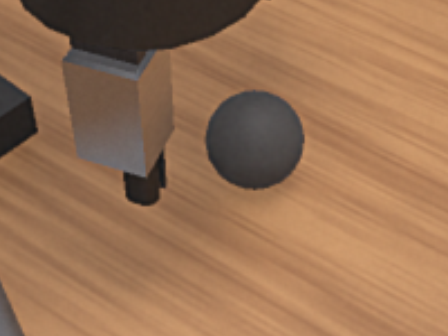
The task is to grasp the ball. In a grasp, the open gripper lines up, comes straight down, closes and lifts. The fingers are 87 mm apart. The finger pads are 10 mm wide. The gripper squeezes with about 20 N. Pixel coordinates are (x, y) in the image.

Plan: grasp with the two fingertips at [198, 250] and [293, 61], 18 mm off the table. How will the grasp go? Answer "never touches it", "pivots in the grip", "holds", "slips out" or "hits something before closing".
holds
